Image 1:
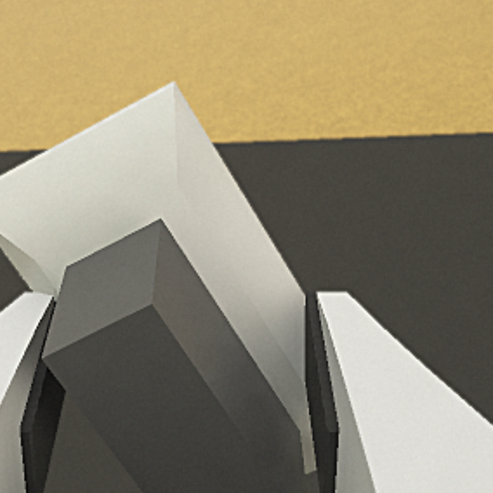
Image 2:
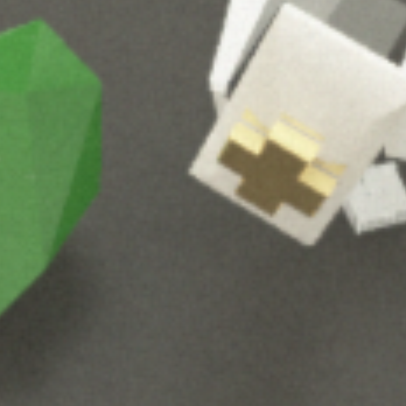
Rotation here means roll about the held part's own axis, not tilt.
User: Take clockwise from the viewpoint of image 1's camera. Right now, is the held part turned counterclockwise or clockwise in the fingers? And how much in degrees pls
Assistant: counterclockwise, 29°
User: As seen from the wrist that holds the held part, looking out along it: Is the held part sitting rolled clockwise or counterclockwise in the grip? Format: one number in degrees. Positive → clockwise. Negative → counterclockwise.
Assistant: -29
